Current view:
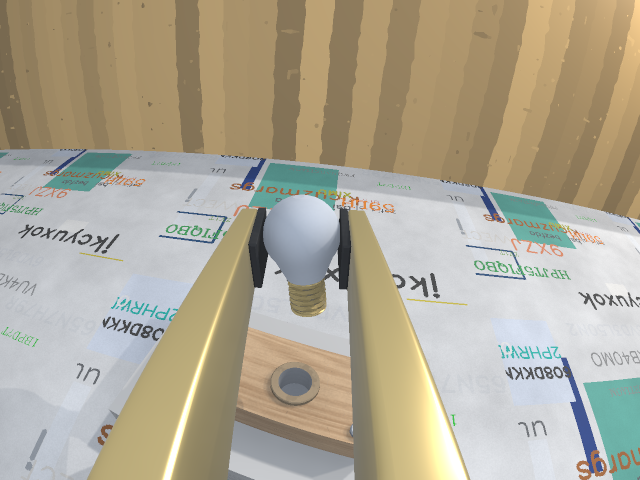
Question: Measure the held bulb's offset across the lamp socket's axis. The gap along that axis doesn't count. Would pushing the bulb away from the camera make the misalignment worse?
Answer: Yes
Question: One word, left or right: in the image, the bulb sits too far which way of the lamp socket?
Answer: right
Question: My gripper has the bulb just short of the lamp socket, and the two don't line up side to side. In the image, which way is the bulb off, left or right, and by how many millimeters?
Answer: Right, 3 mm
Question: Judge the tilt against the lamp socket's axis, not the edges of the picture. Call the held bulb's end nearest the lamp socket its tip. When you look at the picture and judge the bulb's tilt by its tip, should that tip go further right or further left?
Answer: The tip should go further left.
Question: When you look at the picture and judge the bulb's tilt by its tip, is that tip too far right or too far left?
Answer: The tip is too far right.
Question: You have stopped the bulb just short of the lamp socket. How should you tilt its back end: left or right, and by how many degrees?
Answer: Right, 8.3°
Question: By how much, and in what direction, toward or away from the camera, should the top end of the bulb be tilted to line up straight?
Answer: 13.3° toward the camera
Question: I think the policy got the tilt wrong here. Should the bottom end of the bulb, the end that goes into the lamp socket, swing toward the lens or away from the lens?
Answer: away
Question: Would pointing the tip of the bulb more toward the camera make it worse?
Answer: Yes
